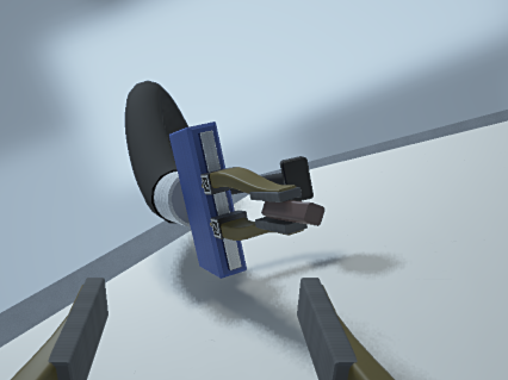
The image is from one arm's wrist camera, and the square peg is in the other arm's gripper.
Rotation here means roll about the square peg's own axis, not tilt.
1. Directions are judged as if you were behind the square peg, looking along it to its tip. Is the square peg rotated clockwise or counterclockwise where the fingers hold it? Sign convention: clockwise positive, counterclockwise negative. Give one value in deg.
-31

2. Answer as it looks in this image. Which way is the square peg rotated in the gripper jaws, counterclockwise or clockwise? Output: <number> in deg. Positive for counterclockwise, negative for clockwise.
-31
